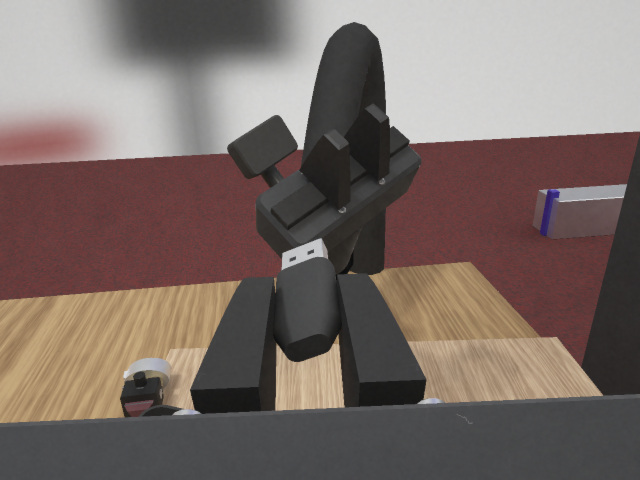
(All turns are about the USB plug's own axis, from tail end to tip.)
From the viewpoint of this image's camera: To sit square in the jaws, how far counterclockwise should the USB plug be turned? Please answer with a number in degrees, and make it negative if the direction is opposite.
-22
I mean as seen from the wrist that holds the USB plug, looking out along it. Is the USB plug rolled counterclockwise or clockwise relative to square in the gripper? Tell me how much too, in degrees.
Counterclockwise, 22 deg
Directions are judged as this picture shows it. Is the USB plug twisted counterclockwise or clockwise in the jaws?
Counterclockwise
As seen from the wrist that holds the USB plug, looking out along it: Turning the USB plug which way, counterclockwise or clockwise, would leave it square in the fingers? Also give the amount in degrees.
Clockwise, 22 deg
